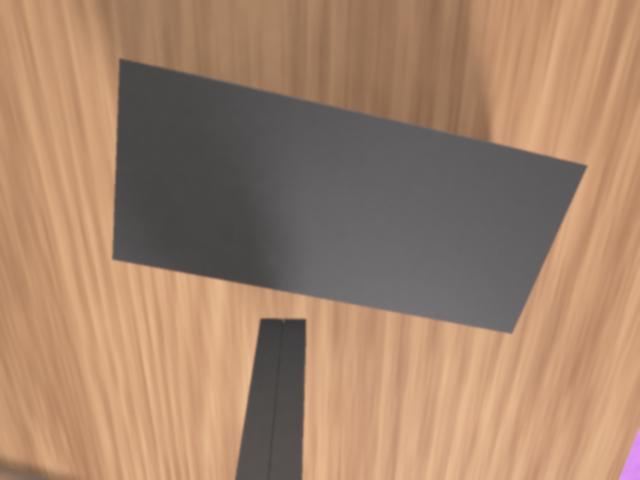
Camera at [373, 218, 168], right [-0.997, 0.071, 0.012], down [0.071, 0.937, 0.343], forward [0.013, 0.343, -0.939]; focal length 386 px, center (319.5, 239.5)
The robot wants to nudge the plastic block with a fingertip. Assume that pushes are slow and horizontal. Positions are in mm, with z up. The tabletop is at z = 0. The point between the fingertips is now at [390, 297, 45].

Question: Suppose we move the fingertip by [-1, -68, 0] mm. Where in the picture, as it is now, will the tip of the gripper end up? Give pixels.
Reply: [263, 138]

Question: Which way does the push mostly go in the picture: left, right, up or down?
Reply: up

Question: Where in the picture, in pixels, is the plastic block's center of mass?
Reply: [336, 190]

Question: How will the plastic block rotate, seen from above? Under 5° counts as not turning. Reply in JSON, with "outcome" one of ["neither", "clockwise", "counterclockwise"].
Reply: {"outcome": "clockwise"}

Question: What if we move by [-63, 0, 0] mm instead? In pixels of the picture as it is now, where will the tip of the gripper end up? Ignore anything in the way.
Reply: [456, 317]

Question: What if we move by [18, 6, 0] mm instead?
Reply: [238, 346]

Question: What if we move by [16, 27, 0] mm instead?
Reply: [249, 390]
